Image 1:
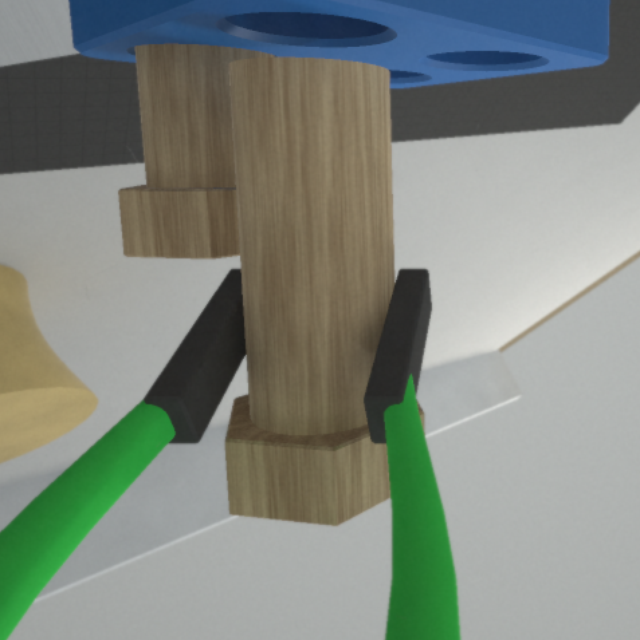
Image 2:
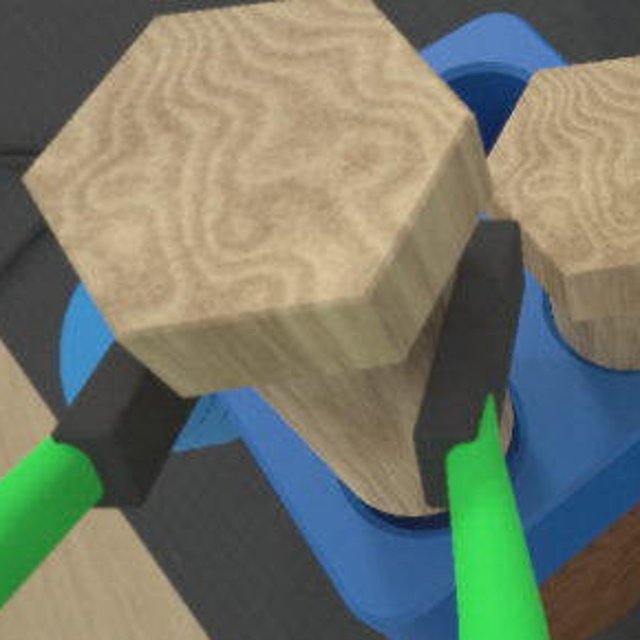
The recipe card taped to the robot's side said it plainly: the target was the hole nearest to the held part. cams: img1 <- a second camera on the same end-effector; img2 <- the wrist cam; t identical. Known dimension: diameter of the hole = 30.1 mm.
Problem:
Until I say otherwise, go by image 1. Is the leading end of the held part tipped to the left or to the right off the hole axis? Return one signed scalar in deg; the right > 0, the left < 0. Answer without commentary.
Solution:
0.2
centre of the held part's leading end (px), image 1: (311, 69)
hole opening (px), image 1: (310, 32)
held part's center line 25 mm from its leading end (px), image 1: (317, 197)
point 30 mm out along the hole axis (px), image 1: (317, 187)
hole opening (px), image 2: (431, 439)
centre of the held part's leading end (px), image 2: (423, 425)
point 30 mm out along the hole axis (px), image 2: (391, 375)
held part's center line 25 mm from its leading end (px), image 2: (389, 369)
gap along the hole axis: 7.0 mm
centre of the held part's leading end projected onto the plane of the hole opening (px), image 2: (432, 438)
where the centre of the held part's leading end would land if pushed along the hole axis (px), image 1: (310, 32)
